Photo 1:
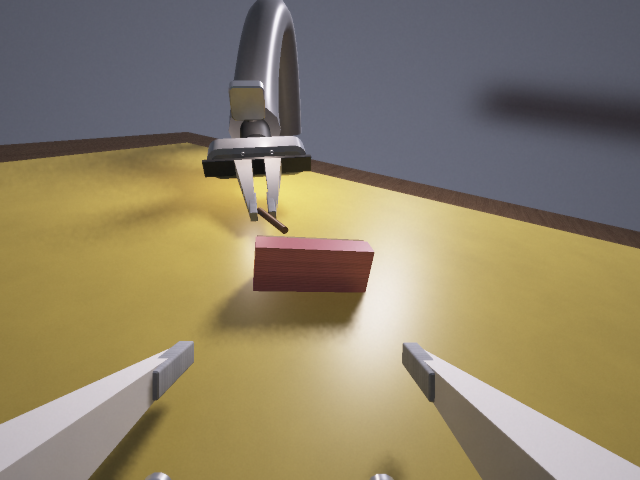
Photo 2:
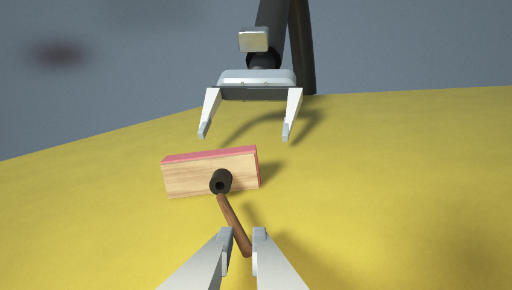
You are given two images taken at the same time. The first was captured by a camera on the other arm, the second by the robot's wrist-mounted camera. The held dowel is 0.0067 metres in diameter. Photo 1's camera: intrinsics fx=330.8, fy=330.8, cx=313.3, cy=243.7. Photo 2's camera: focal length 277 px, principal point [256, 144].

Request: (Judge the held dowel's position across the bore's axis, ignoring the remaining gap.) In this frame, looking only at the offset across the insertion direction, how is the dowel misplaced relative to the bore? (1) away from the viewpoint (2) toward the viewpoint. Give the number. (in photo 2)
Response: 2
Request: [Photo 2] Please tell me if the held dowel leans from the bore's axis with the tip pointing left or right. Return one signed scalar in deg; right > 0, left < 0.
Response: -20
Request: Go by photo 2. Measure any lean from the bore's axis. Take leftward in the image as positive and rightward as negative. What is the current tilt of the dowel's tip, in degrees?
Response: 20°
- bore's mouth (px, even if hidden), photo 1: [293, 248]
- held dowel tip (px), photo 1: [284, 230]
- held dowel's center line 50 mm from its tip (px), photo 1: [263, 213]
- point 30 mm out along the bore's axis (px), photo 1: [289, 233]
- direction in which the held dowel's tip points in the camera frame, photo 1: [0.50, 0.37, -0.79]
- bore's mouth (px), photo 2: [219, 185]
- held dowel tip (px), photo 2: [220, 197]
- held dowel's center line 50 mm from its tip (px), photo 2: [242, 239]
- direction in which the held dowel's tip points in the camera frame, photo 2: [-0.34, -0.29, 0.89]
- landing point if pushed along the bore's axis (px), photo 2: [225, 181]
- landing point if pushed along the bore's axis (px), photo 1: [287, 244]
